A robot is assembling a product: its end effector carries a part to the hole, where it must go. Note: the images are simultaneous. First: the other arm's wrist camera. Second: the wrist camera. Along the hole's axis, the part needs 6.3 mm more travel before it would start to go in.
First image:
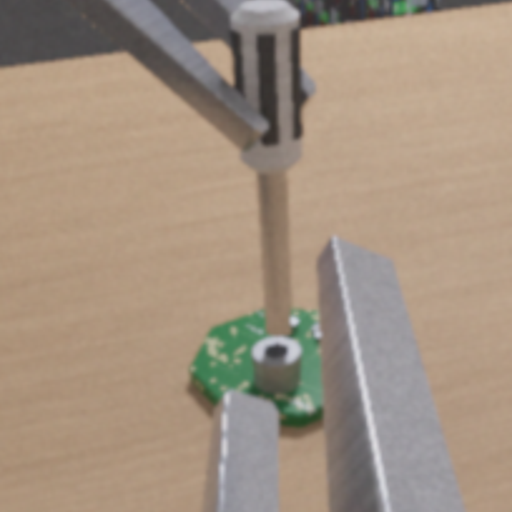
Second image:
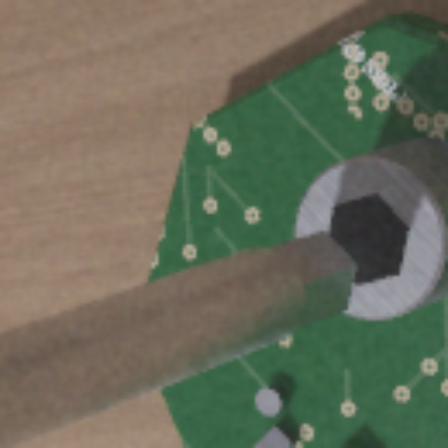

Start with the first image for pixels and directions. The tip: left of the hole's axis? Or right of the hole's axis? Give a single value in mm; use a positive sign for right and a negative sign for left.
1
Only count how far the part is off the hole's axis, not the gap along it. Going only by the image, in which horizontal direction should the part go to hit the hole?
Leftward
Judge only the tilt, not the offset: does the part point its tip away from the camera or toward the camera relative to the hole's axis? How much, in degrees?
0°
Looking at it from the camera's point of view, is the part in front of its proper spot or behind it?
behind
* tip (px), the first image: [279, 331]
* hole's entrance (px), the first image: [276, 350]
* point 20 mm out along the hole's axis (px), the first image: [273, 300]
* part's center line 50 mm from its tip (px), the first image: [272, 193]
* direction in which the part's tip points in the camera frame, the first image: [0.04, 0.80, 0.60]
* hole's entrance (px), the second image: [366, 240]
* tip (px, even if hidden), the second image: [318, 274]
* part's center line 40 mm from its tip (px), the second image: [63, 368]
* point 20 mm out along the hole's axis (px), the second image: [252, 280]
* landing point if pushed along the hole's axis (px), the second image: [352, 261]
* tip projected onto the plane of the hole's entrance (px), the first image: [280, 346]
